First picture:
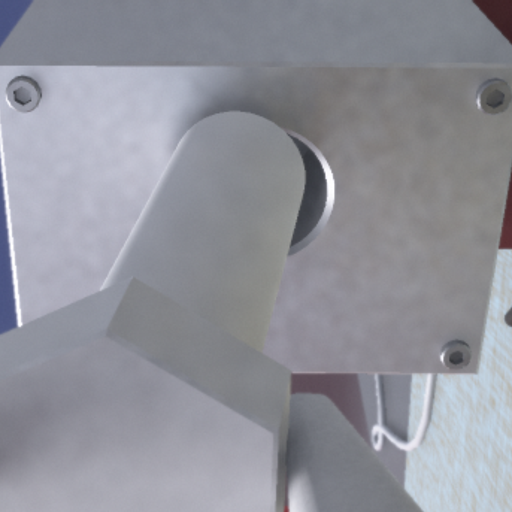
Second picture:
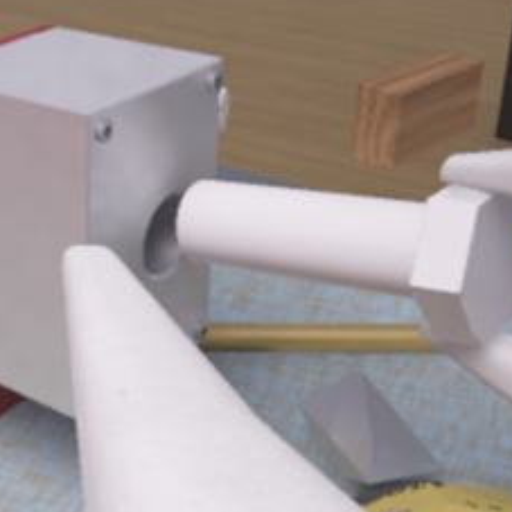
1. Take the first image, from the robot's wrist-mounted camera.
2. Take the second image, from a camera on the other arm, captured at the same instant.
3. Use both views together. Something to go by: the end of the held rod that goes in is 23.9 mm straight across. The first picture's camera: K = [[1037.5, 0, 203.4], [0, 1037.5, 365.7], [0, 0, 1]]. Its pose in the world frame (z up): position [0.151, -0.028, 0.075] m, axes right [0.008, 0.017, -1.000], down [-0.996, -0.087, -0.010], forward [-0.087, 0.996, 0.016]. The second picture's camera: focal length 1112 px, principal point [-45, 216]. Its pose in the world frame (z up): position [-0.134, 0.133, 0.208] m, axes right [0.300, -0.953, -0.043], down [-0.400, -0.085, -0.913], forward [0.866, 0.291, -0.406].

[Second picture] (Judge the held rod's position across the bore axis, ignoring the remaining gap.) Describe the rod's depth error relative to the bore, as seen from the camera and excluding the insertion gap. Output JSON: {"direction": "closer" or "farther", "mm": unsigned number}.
{"direction": "farther", "mm": 4}
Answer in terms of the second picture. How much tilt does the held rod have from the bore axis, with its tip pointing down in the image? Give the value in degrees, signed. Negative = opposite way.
7
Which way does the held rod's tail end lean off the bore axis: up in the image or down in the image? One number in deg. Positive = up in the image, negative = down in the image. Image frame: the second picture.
7
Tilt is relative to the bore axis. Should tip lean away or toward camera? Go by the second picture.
toward
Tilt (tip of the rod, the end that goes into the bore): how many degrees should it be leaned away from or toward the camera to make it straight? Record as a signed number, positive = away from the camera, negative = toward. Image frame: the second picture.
-7°
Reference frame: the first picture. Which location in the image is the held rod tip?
[238, 176]
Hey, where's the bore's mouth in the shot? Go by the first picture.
[261, 196]
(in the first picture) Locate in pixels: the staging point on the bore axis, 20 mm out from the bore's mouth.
[264, 241]
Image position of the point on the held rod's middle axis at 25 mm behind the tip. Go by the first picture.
[212, 241]
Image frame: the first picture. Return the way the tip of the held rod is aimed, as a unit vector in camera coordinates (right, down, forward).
[0.19, -0.56, 0.81]
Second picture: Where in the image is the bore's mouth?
[169, 235]
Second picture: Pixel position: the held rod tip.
[202, 220]
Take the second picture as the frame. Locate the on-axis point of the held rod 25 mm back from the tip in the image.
[277, 231]
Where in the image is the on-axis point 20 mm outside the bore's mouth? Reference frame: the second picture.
[229, 254]
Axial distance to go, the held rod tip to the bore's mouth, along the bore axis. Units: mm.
7 mm
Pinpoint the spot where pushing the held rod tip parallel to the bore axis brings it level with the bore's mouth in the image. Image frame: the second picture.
[182, 214]
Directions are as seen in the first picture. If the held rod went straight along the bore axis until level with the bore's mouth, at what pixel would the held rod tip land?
[237, 162]
